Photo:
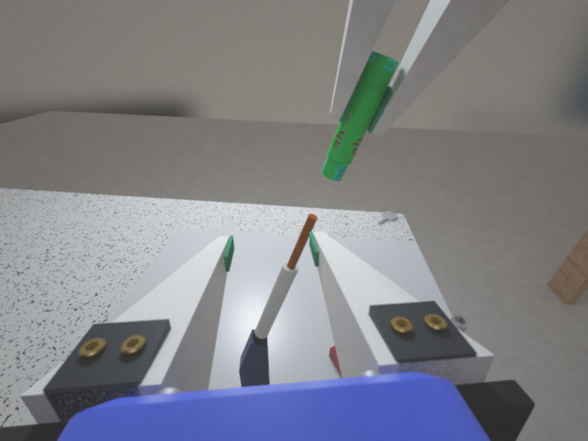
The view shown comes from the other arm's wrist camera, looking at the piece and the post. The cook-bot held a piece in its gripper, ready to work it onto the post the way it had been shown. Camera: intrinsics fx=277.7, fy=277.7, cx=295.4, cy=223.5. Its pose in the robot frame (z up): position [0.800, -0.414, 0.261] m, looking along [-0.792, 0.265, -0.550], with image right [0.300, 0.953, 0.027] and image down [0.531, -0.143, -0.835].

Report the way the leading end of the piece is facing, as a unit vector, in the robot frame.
[-0.08, -0.30, -0.95]
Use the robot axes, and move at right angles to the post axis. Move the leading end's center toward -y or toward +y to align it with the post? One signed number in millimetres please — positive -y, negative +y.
0
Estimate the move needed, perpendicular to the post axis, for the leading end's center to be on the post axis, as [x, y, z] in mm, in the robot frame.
[-0.1, 0.0, 0.0]
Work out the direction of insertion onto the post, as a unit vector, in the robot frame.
[-0.07, -0.30, -0.95]
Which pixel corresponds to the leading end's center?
[331, 175]
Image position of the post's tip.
[313, 216]
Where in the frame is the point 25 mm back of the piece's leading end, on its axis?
[350, 132]
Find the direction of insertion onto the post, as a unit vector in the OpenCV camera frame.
[-0.33, 0.80, 0.50]
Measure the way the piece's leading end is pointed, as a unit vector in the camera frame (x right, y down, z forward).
[-0.33, 0.80, 0.50]
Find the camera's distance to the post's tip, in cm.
16.8 cm
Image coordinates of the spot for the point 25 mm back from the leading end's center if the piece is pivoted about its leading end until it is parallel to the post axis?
[350, 132]
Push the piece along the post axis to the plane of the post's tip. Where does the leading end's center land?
[313, 216]
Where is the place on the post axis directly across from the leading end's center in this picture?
[331, 175]
